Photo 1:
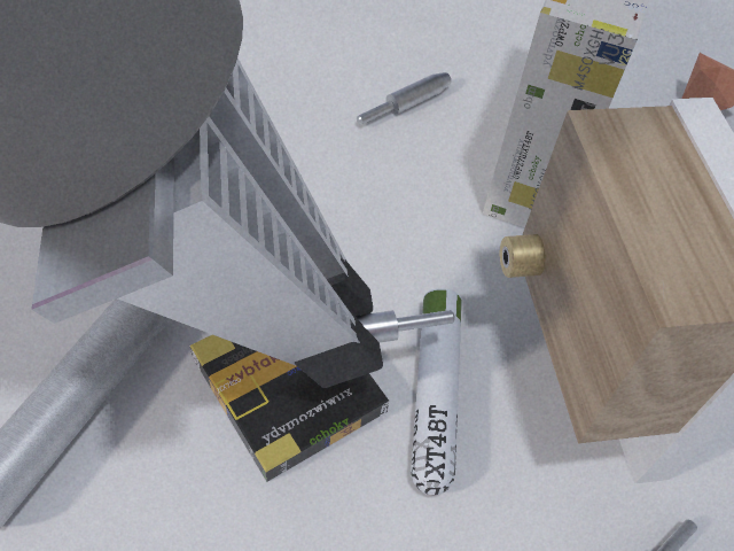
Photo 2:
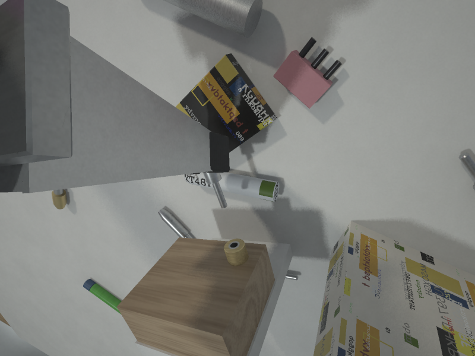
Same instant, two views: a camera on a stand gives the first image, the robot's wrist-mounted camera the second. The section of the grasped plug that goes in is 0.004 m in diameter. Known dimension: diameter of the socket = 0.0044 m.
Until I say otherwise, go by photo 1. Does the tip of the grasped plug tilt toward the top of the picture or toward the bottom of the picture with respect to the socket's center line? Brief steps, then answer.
Tip at (453, 316)
20 mm back along its center line: (388, 326)
If it were straight, that would be at (387, 321)
The difference has a component of 4.2 px toward the bottom of the picture
At about 3.41 px/mm, that's 4.2 / 3.41 = 1.2 mm
Its back end leans asin(1.2 / 20) = 3° that way, so its tip points toward the top of the picture
Answer: up
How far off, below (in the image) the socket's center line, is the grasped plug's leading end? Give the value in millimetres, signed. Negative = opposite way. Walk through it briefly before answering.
Tip at (453, 316), socket at (505, 257)
Gap along the axis ≈ 15.2 mm
Pushed straight in, it lands at (502, 312)
Its miss has a component of 54.7 px toward the bottom of the picture
Scale that way ≈ 3.38 px/mm
Offset = 54.7 / 3.38 = 16.2 mm
Answer: 16.2
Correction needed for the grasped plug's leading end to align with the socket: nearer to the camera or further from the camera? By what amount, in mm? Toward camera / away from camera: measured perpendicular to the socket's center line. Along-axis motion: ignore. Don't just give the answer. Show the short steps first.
Photo 1: tip at (453, 316), socket at (505, 257)
Photo 2: tip at (224, 207), socket at (234, 245)
Let g be the gap along the axis, d the offset away from photo 1's camera, and s the offset downward in photo 1
s ≈ 16.2 mm
In photo 1 it looks 16.5 mm out along the axis: 0.95 g + 0.31 d - 0.01 s = 16.5
In photo 2 it looks 1.5 mm across the axis (right is positive): 0.94 d - 0.34 s = 1.5
Solving: g = 15.1 mm, d = 7.5 mm
Answer: nearer, 7.5 mm
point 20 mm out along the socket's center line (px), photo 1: (438, 262)
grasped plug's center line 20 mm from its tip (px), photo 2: (213, 177)
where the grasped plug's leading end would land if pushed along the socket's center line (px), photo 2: (231, 227)
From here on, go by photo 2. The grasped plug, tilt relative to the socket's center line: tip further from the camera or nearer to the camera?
nearer
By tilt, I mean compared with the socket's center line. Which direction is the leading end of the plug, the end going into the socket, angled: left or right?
right
